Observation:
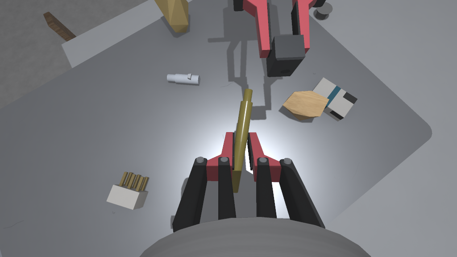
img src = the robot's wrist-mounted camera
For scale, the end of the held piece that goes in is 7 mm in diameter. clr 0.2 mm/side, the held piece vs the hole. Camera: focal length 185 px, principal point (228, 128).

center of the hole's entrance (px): (285, 71)
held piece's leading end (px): (248, 89)
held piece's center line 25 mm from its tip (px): (244, 118)
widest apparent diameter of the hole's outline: 10 px
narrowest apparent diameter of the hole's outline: 4 px
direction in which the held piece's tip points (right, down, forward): [0.15, -0.99, 0.07]
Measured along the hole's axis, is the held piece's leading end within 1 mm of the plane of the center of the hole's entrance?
no
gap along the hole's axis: 7 mm
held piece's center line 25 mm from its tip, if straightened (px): (250, 118)
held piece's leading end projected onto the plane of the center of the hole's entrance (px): (248, 82)
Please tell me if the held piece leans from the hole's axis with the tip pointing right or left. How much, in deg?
right, 11 deg
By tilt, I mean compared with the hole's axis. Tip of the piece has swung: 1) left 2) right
2
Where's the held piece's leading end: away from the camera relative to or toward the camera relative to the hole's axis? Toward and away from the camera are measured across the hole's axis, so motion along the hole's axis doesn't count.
away
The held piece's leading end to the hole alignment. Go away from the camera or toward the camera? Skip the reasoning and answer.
toward
